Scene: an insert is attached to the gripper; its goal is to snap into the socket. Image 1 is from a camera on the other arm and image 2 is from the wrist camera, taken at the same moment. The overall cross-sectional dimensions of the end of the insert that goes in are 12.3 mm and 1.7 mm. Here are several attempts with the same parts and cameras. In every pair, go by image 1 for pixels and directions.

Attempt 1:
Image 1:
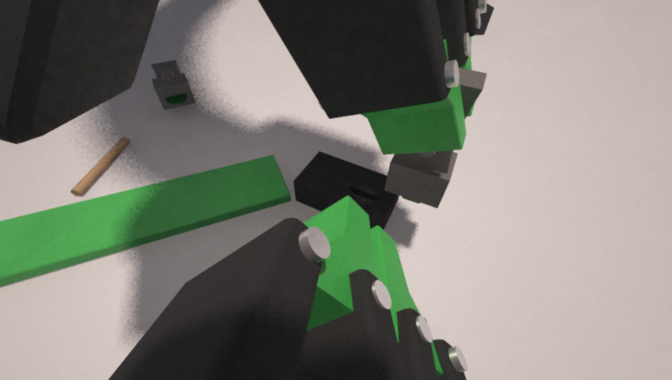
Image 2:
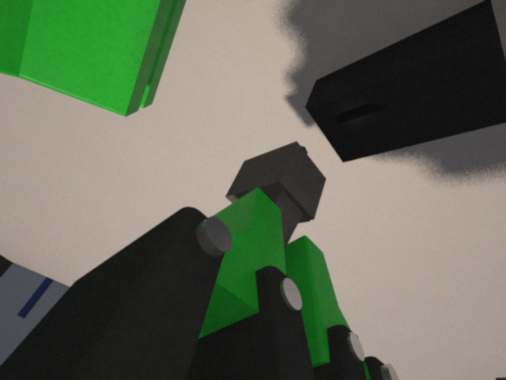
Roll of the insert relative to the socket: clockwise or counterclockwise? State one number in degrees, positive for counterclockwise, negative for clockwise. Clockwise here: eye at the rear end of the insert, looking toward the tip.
+2
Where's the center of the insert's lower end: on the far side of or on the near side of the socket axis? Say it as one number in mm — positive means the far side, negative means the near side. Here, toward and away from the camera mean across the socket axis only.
-3.2
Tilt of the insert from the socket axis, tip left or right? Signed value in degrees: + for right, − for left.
+1

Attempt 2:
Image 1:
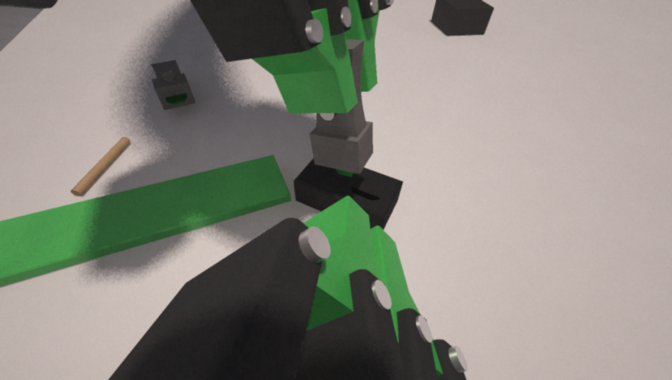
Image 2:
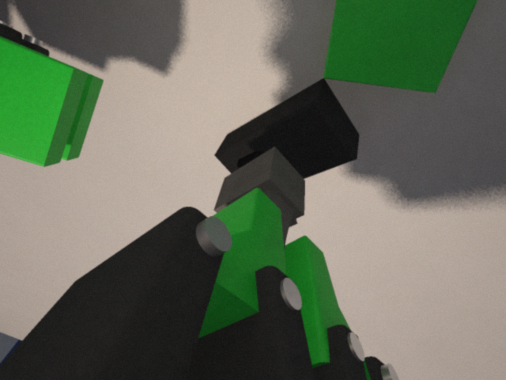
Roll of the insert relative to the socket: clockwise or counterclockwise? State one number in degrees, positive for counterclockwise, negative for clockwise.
+2
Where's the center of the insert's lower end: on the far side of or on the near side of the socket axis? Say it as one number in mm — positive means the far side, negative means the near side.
+4.1
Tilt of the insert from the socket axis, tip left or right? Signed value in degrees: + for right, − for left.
+8

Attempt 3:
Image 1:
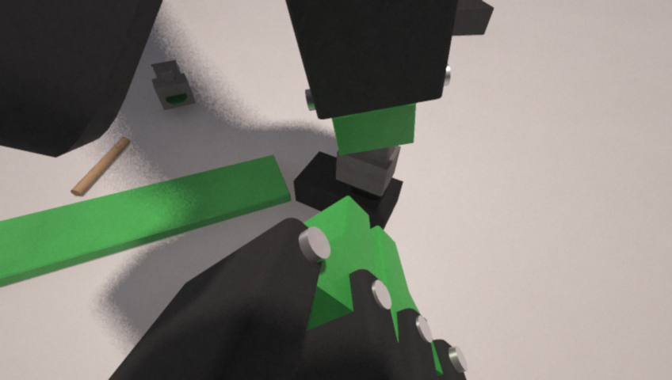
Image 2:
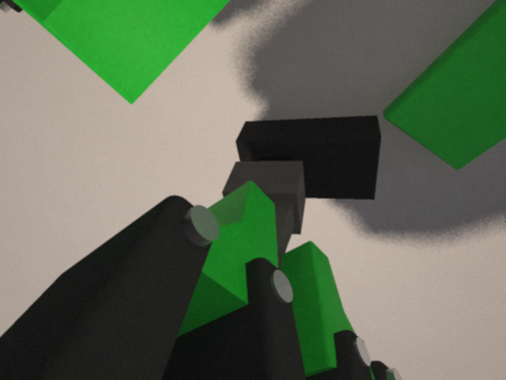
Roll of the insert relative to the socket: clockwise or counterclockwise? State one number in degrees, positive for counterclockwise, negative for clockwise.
0
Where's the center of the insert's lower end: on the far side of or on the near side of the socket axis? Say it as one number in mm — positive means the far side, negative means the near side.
+0.3
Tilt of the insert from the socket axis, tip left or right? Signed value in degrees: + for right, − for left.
0

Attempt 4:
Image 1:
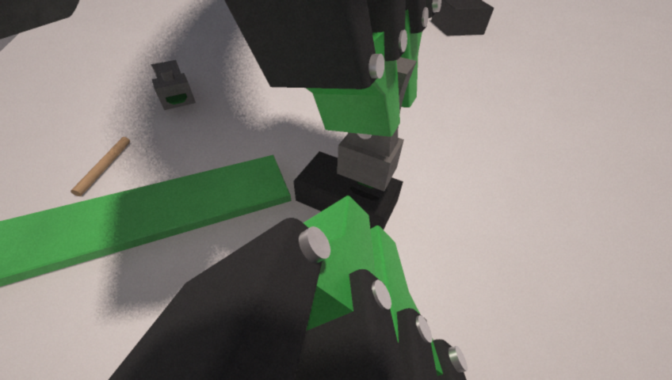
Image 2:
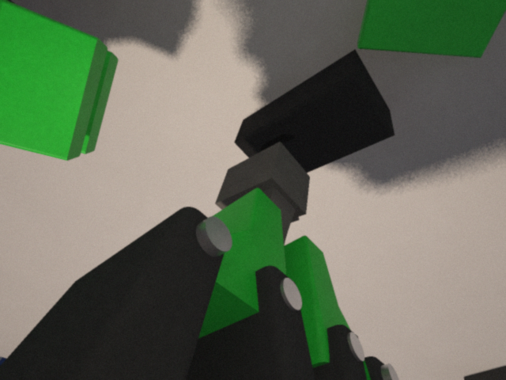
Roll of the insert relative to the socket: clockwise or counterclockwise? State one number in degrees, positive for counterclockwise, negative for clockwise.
0
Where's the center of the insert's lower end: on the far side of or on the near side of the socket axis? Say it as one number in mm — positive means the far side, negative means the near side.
0.0
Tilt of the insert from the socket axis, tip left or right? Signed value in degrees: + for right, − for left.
0

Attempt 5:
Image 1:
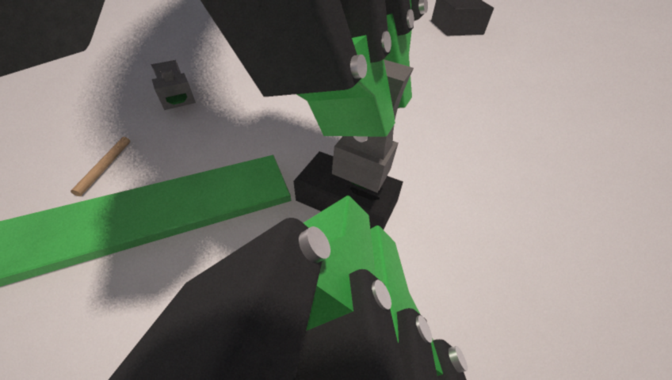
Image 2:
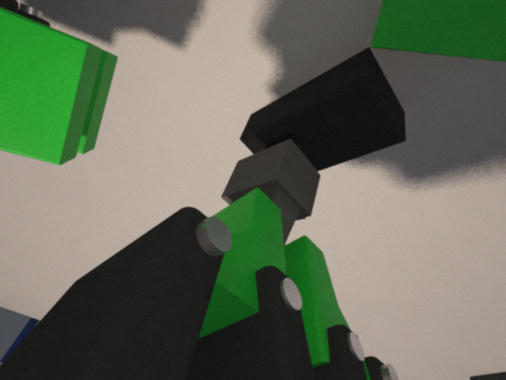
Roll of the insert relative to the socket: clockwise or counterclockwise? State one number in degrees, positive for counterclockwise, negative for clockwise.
0
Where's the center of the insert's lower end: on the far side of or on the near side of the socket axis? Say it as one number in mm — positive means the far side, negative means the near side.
+1.0
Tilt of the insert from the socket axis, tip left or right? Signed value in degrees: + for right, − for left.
-2
